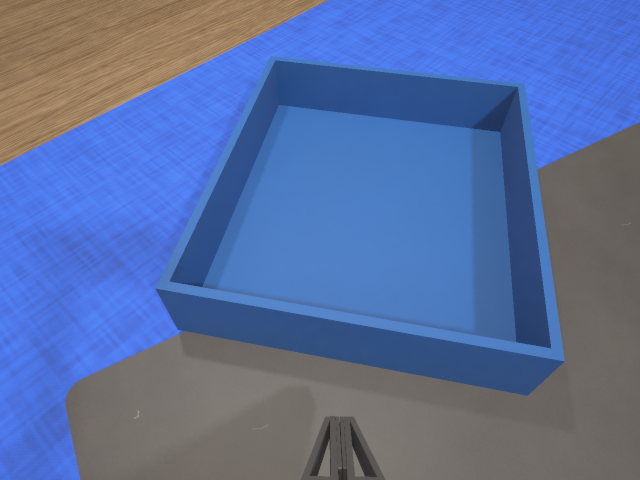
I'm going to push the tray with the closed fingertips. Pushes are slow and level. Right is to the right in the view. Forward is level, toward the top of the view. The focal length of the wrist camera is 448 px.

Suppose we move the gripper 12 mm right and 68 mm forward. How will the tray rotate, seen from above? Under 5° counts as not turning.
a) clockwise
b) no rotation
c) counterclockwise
b

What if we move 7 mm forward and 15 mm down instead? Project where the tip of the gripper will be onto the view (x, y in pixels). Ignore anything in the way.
(337, 416)

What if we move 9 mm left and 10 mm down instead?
(312, 434)
